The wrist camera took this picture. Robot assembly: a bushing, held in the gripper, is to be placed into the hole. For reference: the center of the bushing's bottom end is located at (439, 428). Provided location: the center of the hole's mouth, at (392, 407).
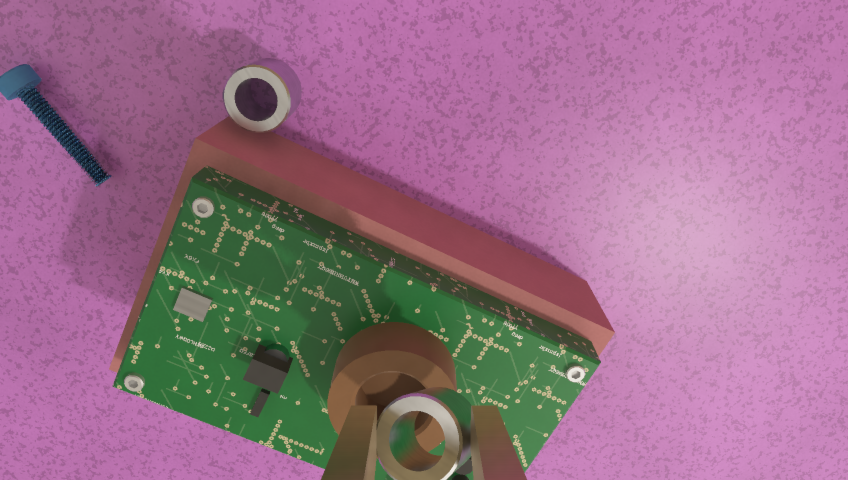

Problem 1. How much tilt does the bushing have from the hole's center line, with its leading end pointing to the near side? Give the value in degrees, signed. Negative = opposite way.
-29

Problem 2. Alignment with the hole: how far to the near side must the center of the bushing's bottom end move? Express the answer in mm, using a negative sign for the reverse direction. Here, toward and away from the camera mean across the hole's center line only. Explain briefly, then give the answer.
Leading end at (439, 428), hole at (392, 407)
Gap along the axis ≈ 14.1 mm
Pushed straight in, it lands at (437, 393)
Its miss has a component of 14.4 px to the near side
Scale that way ≈ 3.27 px/mm
Offset = 14.4 / 3.27 = 4.4 mm
=> -4.4
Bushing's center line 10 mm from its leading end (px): (427, 434)
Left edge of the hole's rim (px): (354, 406)
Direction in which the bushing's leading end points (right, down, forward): [0.27, 0.14, 0.95]
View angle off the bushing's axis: 16 deg
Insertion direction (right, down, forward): [0.00, -0.36, 0.93]
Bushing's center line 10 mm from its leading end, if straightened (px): (440, 457)
